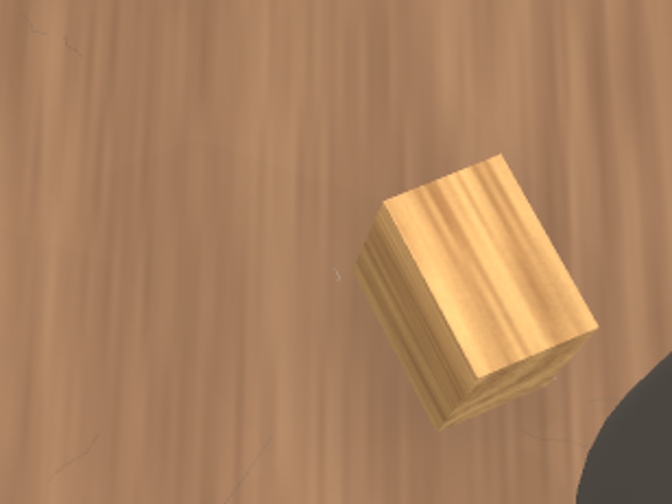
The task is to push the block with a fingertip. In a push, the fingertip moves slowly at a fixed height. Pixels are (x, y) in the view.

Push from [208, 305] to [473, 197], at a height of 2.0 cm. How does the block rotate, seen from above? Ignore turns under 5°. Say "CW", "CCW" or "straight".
CW
